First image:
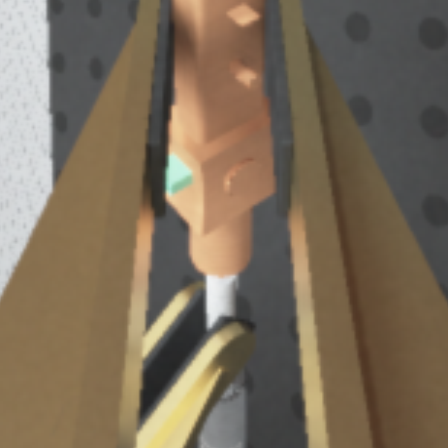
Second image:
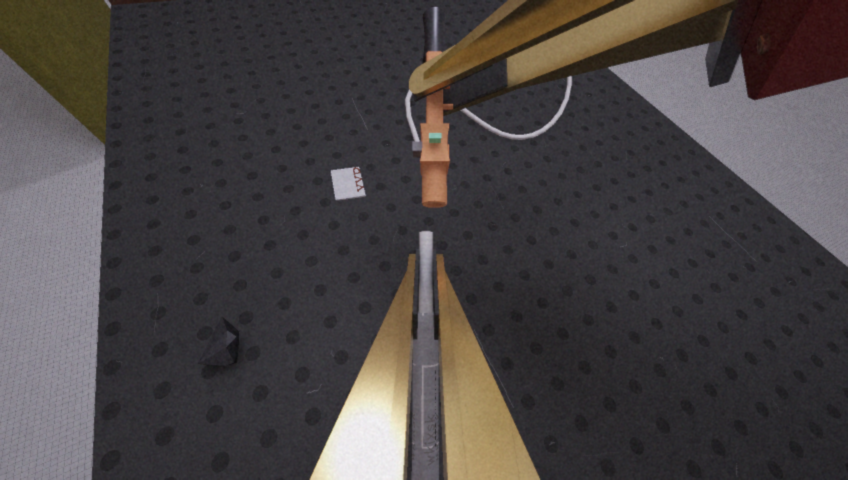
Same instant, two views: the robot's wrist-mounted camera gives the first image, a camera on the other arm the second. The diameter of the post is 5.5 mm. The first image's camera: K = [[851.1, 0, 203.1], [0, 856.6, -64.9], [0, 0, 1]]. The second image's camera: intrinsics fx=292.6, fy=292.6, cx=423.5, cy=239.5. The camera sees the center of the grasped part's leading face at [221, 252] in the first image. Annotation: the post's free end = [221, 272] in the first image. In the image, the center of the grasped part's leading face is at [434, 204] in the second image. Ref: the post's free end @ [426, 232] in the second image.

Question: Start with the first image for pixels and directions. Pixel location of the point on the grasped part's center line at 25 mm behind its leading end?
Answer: [220, 147]

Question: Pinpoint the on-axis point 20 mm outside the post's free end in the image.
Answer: [221, 197]

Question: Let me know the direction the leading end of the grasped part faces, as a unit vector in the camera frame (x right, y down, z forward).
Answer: [0.02, 0.84, 0.53]

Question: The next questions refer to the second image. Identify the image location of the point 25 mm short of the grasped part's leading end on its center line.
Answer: [434, 148]

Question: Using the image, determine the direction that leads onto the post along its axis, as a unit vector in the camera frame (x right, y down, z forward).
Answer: [0.00, 0.99, -0.14]

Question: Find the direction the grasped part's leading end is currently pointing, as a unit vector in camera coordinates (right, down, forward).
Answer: [0.00, 0.99, -0.14]

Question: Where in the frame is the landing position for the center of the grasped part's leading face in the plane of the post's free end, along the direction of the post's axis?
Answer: [434, 231]

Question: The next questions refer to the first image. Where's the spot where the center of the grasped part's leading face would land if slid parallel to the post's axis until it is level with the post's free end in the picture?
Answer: [221, 293]

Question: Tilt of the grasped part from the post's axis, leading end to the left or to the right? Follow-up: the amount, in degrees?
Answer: 0°

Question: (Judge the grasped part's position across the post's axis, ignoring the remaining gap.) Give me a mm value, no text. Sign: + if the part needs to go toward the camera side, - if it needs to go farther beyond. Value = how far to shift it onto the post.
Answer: -4.3

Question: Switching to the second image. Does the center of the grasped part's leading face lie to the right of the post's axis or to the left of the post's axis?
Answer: Right
